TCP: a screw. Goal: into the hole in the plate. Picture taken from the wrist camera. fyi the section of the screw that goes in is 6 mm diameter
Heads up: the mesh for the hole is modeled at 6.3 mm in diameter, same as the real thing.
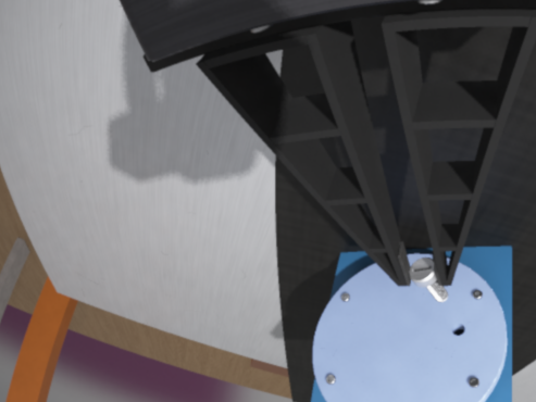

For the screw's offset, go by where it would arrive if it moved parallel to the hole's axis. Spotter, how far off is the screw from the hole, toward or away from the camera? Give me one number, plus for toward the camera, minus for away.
-4 mm

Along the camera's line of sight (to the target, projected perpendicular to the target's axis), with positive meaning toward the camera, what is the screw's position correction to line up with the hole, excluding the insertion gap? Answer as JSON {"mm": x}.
{"mm": 4}

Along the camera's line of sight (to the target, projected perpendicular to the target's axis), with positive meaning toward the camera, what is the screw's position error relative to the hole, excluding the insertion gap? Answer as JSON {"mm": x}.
{"mm": -4}

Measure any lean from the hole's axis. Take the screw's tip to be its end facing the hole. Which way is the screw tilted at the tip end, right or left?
Right

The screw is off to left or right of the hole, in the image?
Left

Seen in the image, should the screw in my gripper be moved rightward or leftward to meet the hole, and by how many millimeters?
Rightward, 2 mm

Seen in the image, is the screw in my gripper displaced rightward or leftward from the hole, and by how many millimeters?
Leftward, 2 mm
